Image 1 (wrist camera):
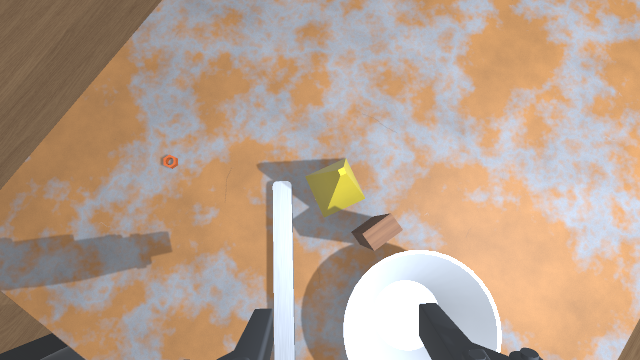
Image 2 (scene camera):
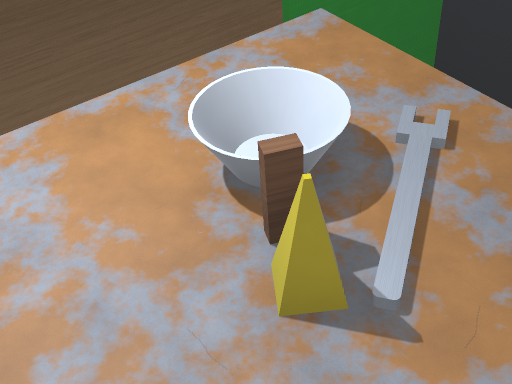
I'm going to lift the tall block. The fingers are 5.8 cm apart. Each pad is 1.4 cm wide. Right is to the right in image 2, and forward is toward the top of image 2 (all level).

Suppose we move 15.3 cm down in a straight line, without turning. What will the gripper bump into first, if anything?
Nothing
